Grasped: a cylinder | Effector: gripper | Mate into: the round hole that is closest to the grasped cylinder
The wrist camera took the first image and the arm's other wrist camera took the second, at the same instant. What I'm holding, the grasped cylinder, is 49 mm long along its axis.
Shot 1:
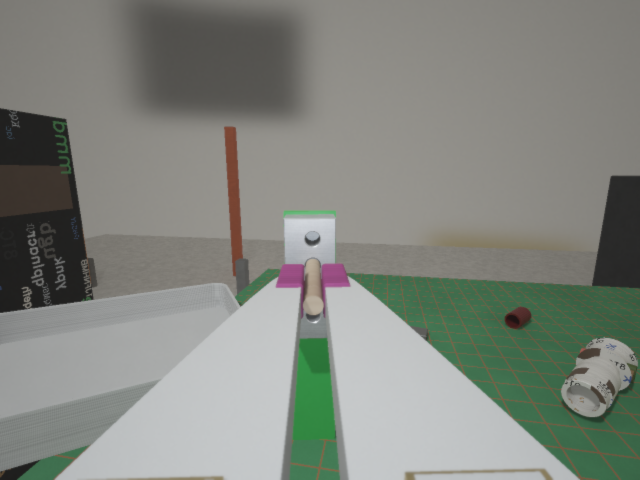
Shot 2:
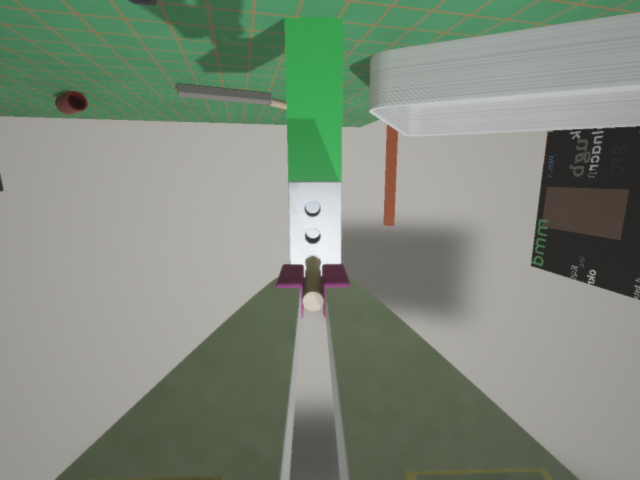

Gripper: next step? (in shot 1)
It's lined up and straight, so slide it straight in.
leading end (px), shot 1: [312, 265]
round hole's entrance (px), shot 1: [312, 265]
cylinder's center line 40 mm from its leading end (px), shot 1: [313, 296]
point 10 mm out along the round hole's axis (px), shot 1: [313, 271]
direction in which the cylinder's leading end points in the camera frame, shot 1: [-0.02, -0.20, 0.98]
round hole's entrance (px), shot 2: [313, 262]
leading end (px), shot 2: [312, 262]
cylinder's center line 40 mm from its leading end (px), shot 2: [313, 292]
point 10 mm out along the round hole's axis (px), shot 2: [312, 268]
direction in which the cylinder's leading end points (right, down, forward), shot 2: [-0.02, -0.20, 0.98]
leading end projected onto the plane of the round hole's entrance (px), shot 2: [312, 262]
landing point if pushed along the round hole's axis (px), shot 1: [312, 265]
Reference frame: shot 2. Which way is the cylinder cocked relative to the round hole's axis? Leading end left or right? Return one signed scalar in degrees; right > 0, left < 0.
0
